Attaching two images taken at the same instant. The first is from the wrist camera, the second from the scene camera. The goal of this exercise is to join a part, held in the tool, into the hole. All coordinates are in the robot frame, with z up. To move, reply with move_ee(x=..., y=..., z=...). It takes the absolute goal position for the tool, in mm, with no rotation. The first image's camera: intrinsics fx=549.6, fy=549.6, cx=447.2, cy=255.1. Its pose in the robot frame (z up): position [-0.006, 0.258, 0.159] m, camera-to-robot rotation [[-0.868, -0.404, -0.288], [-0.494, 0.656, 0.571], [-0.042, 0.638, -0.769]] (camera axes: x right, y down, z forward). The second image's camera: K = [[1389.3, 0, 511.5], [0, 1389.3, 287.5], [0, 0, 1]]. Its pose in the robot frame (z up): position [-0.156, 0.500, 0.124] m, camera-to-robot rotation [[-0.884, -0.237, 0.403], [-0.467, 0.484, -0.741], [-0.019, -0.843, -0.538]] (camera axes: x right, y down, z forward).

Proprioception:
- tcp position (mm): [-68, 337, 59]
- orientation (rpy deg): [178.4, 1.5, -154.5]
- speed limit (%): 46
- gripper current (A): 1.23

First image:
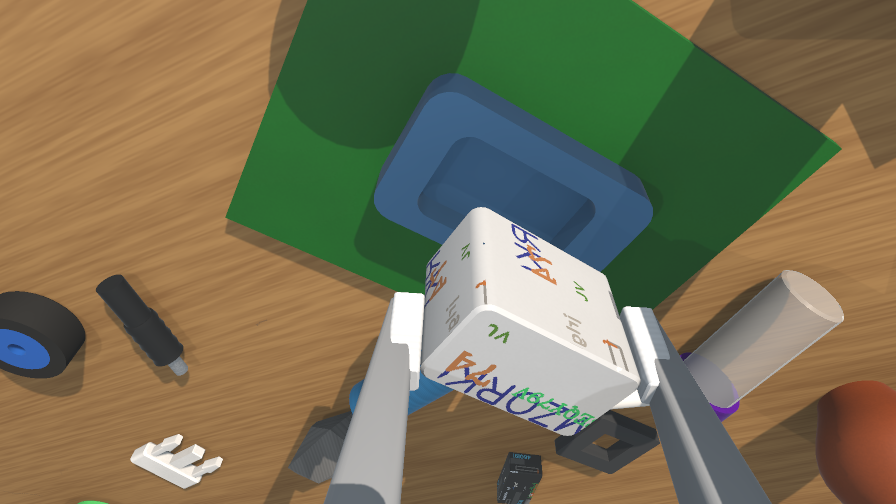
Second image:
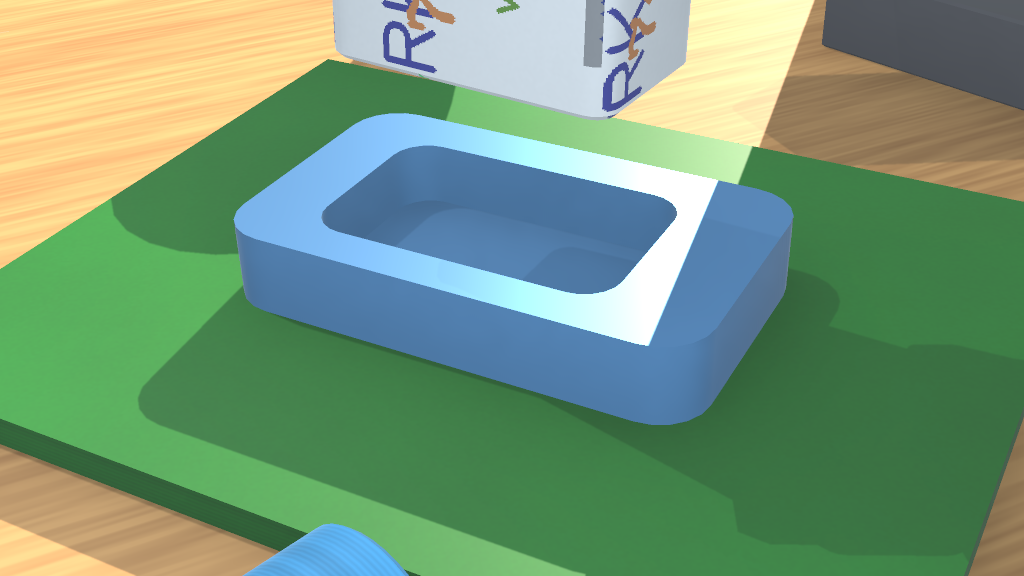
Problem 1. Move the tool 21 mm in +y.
move_ee(x=-68, y=358, z=59)

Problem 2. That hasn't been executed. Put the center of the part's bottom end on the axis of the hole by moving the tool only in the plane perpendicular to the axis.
move_ee(x=-65, y=335, z=59)

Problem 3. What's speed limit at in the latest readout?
46%
